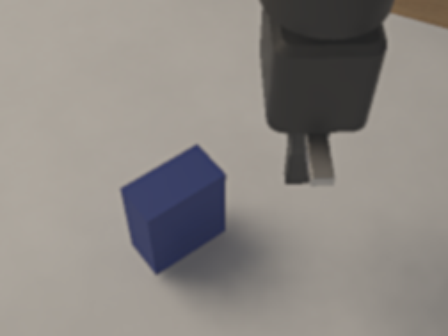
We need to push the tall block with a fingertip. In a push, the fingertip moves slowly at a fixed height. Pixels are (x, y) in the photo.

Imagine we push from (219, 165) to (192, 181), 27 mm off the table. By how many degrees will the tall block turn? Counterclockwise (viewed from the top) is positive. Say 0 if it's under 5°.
11
